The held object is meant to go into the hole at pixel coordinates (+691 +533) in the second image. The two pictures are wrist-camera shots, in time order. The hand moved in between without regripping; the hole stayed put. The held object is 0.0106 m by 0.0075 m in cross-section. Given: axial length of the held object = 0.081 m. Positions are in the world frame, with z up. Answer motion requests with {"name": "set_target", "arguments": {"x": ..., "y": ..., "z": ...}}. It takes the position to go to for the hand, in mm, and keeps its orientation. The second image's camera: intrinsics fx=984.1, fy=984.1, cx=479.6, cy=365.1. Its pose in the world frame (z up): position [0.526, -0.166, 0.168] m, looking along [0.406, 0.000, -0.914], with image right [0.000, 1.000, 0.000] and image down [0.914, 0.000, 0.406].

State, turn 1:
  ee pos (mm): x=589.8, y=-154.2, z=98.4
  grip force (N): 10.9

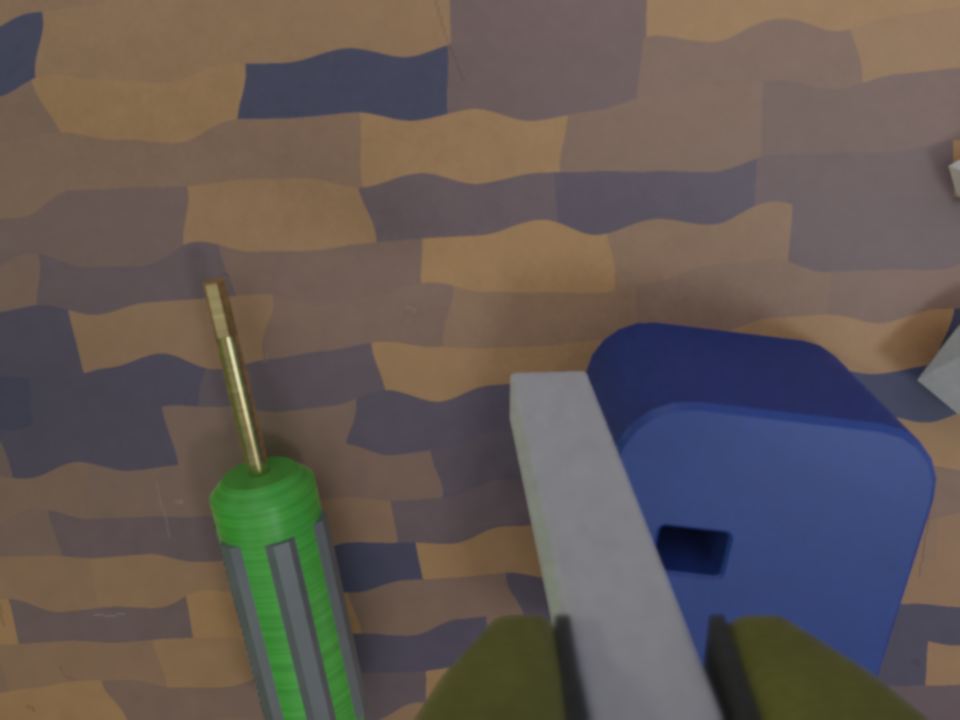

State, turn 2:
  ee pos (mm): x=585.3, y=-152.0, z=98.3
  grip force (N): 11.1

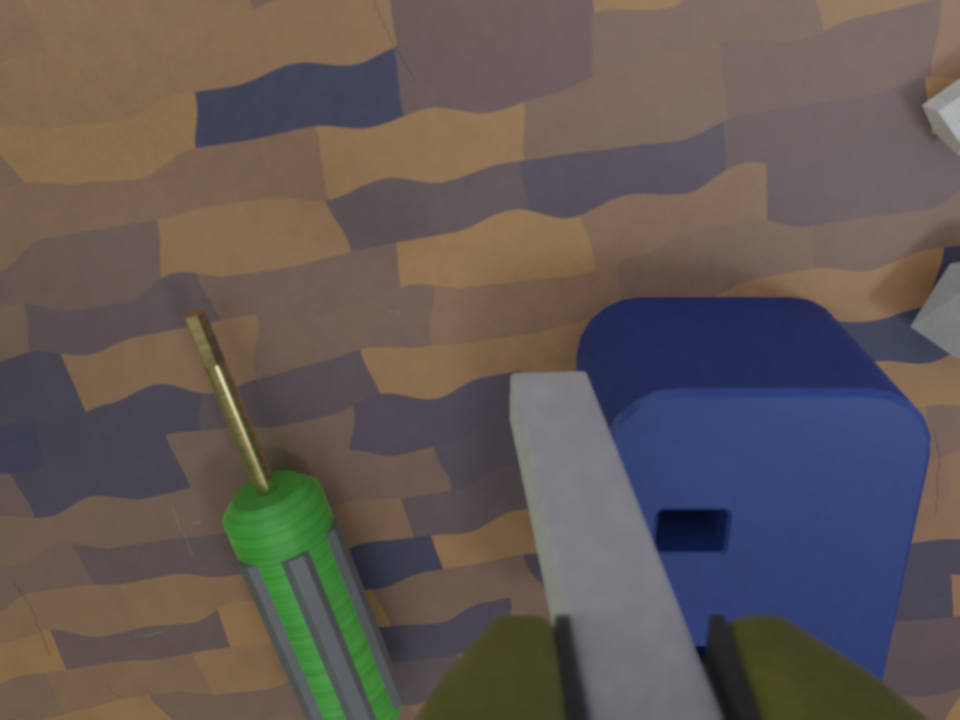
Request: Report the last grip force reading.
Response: 11.1 N
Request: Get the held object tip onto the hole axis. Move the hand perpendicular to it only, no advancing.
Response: {"name": "set_target", "arguments": {"x": 613.1, "y": -128.0, "z": 98.3}}
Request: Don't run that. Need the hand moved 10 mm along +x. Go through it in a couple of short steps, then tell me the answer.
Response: Now at x=585.3, y=-152.0, z=98.3
Move by x=10.0, y=0.0, z=0.0
x: 585.3 + 10.0 = 595.3
y: -152.0 + 0.0 = -152.0
z: 98.3 + 0.0 = 98.3
Answer: {"name": "set_target", "arguments": {"x": 595.3, "y": -152.0, "z": 98.3}}
